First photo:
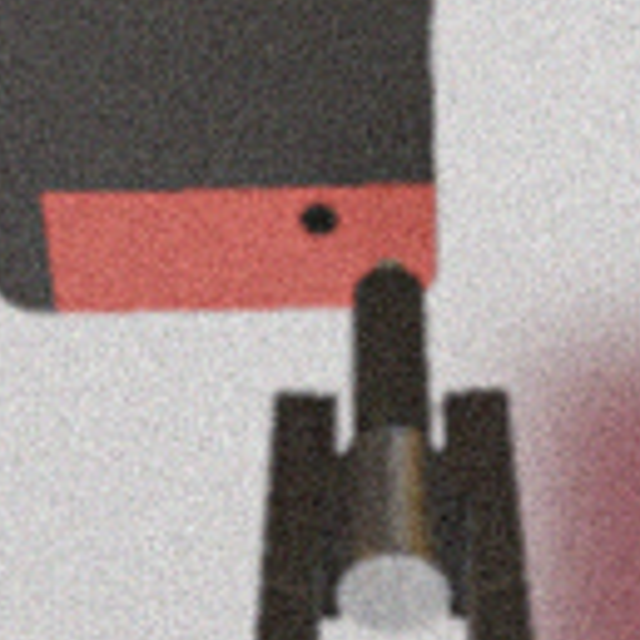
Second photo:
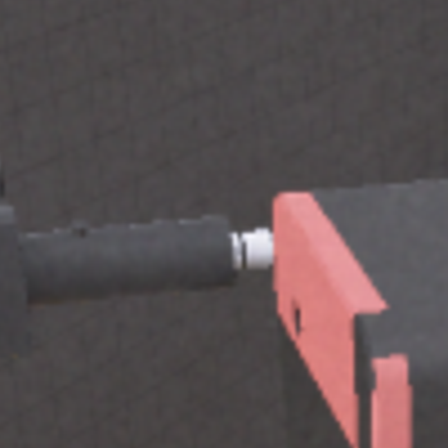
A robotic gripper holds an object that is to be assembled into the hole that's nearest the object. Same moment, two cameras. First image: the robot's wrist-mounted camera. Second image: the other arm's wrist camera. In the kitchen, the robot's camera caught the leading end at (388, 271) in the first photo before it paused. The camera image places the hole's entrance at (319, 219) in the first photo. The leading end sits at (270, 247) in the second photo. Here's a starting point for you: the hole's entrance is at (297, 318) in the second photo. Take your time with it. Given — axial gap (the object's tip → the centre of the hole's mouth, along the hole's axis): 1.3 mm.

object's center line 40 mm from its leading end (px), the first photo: (392, 520)
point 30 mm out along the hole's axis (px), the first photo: (310, 391)
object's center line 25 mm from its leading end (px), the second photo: (46, 269)
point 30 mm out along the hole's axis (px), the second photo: (25, 346)
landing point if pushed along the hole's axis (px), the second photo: (281, 246)
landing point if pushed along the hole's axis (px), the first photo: (388, 265)
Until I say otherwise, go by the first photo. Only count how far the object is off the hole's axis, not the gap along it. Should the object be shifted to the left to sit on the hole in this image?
Yes
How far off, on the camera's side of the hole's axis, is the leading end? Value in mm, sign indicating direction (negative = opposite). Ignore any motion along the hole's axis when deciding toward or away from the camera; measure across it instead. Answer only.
-5
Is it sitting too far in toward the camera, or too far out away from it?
Too far out away from it
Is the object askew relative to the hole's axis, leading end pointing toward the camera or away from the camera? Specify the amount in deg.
0 degrees
